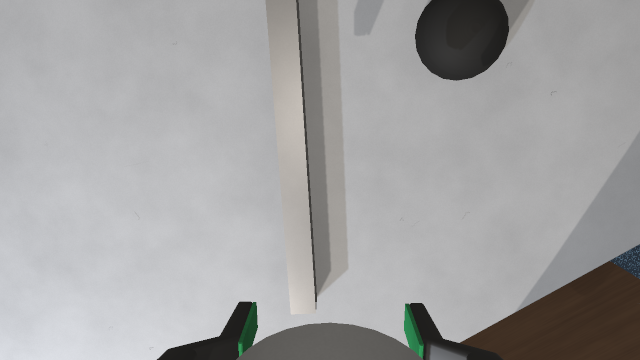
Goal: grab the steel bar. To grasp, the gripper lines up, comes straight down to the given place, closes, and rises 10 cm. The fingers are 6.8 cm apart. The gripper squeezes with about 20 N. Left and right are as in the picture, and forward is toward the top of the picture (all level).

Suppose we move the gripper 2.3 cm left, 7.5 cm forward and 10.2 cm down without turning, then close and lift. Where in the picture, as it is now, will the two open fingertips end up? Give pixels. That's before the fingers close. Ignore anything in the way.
[247, 130] and [347, 130]

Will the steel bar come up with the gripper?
Yes
